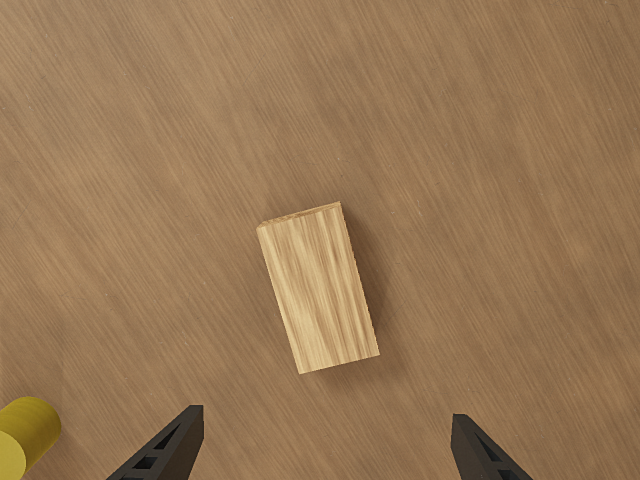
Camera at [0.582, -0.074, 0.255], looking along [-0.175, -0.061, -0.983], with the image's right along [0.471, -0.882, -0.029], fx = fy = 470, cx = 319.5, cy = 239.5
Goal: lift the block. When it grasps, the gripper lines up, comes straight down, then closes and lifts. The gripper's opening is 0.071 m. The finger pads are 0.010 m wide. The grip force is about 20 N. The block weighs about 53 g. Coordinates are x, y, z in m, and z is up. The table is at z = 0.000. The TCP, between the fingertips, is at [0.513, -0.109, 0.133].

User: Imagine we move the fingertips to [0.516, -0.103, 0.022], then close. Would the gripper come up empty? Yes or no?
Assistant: No

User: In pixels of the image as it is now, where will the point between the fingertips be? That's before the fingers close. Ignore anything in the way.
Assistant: [321, 293]

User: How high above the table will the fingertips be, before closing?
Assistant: 0.022 m
